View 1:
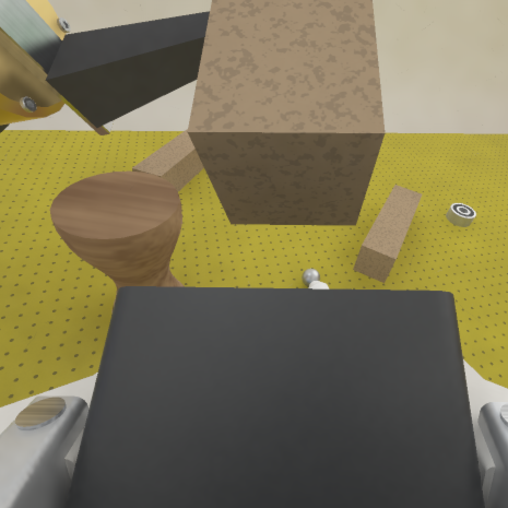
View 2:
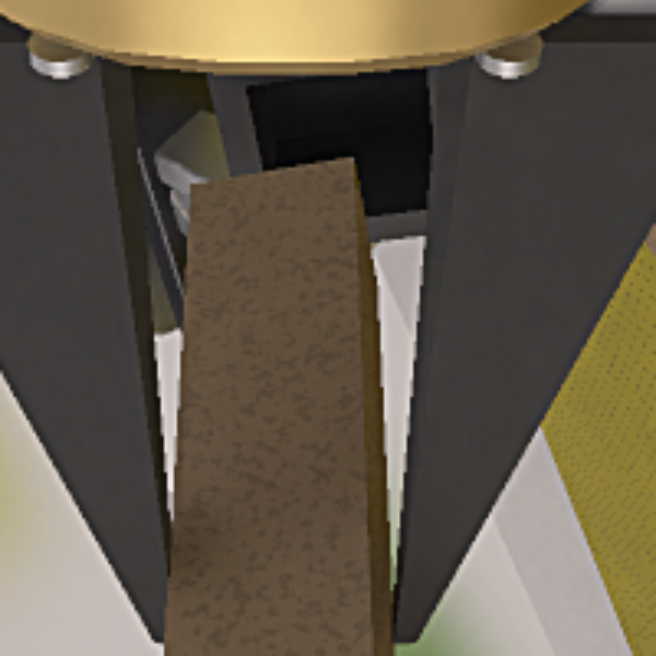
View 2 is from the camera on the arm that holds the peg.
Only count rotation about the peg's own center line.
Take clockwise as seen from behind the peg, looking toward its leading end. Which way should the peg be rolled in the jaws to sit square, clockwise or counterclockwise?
Clockwise

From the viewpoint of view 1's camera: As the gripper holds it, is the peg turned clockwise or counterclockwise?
Clockwise

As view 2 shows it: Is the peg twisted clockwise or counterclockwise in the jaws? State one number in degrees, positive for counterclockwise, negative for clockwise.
11.3
